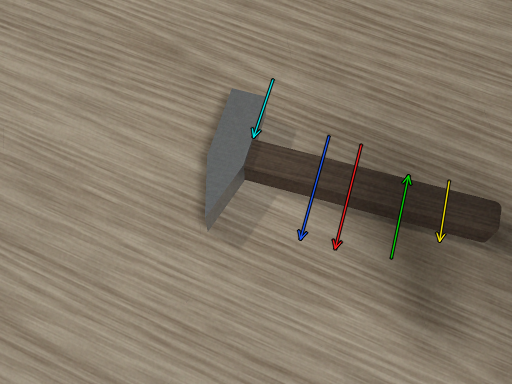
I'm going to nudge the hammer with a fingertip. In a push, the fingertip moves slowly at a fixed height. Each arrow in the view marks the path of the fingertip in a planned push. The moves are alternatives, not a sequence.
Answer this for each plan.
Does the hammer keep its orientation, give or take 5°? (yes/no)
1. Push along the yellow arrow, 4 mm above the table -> no
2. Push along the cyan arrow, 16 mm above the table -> yes
